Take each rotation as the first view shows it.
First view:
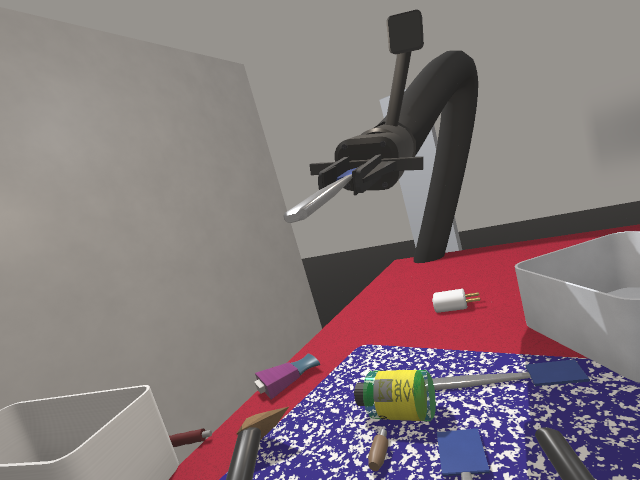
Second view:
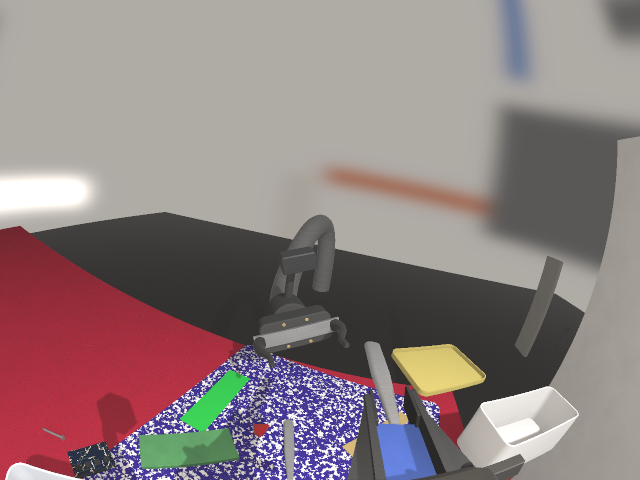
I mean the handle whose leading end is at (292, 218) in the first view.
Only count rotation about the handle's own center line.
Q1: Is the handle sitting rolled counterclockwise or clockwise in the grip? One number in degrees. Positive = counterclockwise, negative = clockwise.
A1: 13

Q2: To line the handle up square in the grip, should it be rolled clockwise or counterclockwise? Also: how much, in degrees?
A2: clockwise, 13°
